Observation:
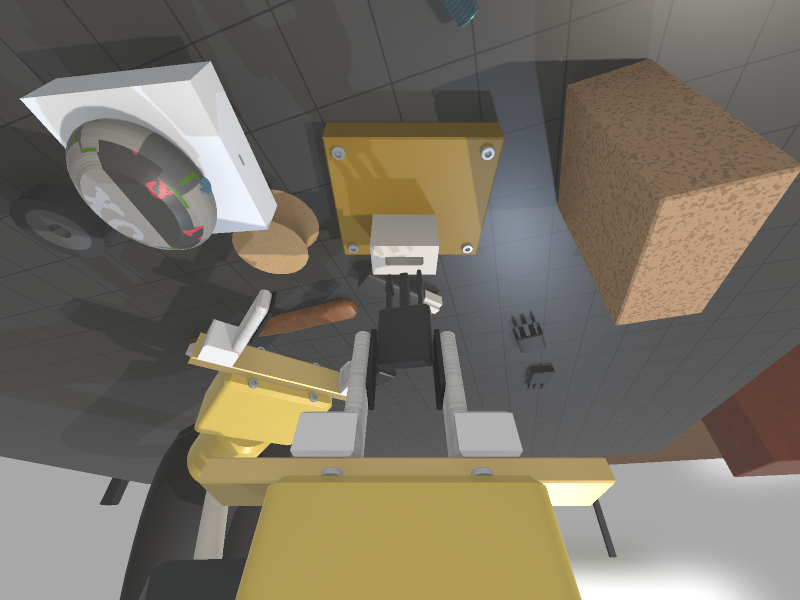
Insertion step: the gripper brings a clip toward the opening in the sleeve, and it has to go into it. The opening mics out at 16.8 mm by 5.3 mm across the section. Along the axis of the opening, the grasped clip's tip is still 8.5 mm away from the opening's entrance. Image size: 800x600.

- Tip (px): [404, 275]
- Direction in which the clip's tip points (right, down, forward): [0.00, -0.82, 0.57]
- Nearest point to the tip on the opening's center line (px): [404, 275]
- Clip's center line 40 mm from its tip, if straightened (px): [405, 360]

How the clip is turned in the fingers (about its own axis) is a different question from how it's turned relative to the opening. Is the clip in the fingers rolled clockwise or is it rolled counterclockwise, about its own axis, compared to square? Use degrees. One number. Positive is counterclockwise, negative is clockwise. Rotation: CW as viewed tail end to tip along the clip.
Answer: 13.5

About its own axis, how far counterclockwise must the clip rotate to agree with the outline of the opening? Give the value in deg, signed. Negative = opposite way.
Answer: -13.5

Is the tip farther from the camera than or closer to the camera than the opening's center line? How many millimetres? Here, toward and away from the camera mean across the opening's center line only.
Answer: 0.0 mm

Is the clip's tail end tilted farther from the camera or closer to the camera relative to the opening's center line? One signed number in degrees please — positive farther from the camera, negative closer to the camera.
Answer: 2.8

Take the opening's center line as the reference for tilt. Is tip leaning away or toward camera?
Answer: toward
